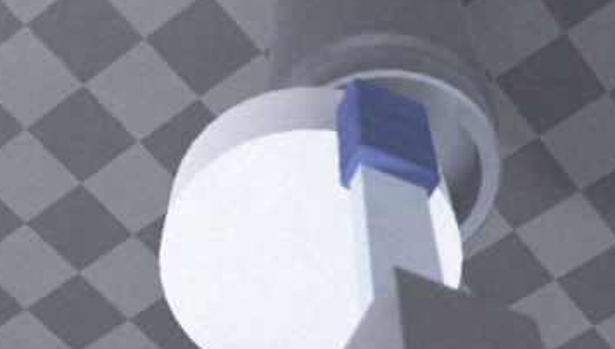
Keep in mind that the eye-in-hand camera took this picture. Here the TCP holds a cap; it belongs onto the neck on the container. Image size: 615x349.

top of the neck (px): (384, 179)
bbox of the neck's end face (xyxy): [271, 76, 498, 272]
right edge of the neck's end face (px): (498, 174)
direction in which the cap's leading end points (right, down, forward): [-0.01, -0.40, 0.91]
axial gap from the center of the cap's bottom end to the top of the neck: 1.89 cm
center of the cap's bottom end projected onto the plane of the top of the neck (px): (310, 164)
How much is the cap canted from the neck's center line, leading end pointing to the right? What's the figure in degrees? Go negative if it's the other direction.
-1
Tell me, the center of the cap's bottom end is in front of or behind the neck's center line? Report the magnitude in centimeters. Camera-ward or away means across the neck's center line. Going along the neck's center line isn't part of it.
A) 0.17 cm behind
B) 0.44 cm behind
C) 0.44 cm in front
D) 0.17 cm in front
C
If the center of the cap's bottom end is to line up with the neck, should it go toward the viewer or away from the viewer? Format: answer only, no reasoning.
away
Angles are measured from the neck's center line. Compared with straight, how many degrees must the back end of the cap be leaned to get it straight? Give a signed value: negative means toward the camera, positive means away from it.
+3°
